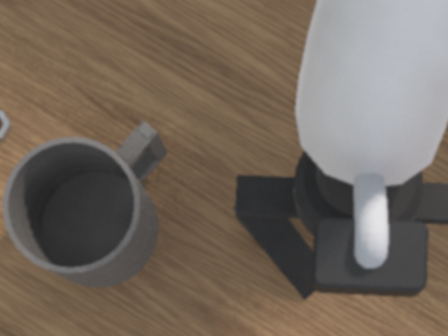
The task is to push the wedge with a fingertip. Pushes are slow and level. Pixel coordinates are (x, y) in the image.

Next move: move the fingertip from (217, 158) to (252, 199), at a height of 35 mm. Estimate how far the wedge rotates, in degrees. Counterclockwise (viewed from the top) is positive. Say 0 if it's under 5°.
0
